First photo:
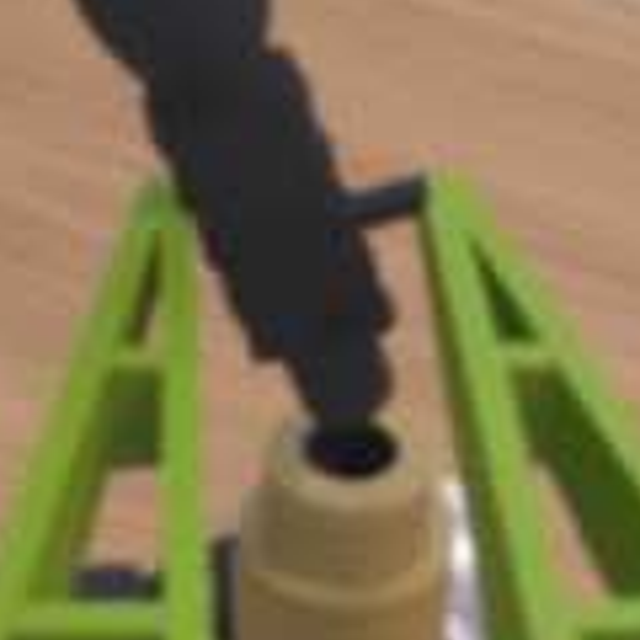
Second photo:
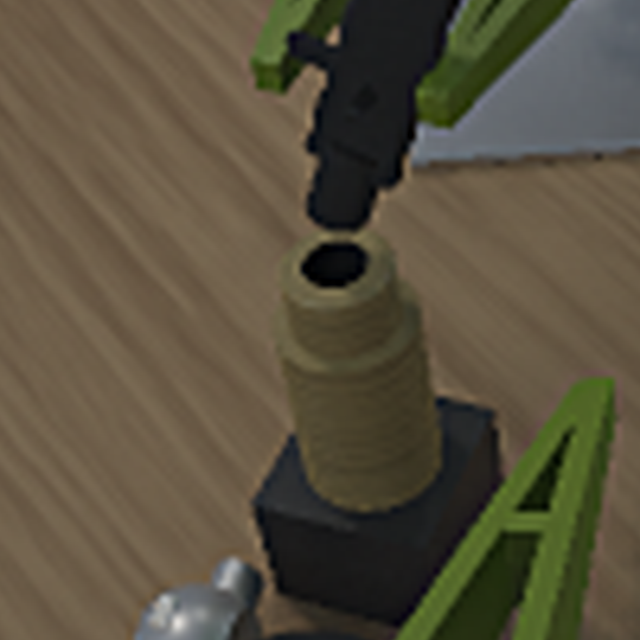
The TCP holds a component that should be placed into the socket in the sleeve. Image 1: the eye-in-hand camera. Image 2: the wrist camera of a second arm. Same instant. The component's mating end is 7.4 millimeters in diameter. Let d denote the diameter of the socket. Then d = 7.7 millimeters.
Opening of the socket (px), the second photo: (335, 264)
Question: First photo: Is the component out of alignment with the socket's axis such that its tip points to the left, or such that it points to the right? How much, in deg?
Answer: 17° right
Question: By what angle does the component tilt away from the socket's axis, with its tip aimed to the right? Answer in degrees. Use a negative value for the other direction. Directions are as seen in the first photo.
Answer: 17
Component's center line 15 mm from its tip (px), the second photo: (370, 106)
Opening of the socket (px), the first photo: (350, 448)
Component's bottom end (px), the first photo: (348, 391)
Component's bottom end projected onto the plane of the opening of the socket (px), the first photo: (344, 460)
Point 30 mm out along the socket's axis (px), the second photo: (296, 49)
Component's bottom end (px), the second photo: (337, 212)
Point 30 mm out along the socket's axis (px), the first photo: (368, 120)
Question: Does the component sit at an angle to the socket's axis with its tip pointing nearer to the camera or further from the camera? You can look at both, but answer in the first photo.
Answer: Further
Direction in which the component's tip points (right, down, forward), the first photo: [0.31, 0.66, 0.68]
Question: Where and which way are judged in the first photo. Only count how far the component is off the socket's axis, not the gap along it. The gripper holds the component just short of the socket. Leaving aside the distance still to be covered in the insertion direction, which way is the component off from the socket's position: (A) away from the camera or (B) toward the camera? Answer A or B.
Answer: B
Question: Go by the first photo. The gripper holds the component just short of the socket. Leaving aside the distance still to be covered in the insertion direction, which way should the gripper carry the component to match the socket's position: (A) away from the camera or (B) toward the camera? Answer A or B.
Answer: A
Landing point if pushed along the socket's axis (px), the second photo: (345, 257)
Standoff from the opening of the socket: 7 mm
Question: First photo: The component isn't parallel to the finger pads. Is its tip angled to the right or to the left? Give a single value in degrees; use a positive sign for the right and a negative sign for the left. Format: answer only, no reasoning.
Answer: 18
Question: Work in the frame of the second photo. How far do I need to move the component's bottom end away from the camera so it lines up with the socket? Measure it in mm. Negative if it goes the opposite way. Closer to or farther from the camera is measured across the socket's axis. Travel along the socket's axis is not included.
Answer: -1
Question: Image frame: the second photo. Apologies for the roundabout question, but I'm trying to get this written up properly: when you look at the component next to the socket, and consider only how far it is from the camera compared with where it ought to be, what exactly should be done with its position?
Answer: Move it closer to the camera
